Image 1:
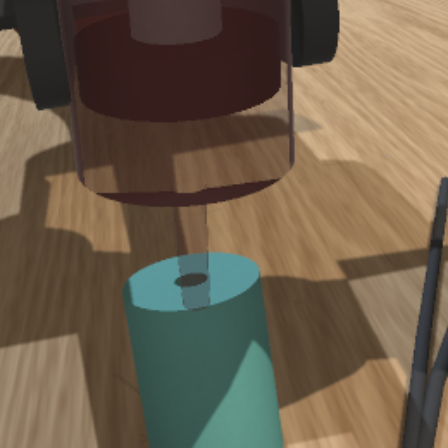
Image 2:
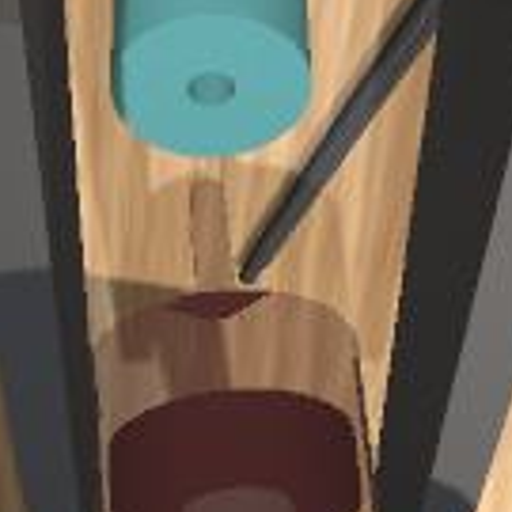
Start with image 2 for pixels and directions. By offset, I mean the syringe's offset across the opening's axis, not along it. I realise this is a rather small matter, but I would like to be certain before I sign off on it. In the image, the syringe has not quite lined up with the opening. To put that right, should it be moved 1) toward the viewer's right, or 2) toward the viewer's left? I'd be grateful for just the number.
1

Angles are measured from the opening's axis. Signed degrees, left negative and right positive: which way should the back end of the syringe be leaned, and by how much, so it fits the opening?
-4°

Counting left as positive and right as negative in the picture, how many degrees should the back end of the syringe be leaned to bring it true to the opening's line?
4°

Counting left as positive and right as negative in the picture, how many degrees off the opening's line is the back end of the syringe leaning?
-4°

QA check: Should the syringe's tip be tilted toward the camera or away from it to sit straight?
The tip should be tilted 7° away from the camera.

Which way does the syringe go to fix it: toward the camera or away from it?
Toward the camera, 10.9 mm.

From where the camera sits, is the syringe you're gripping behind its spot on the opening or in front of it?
Behind

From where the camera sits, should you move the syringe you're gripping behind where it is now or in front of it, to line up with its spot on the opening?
In front
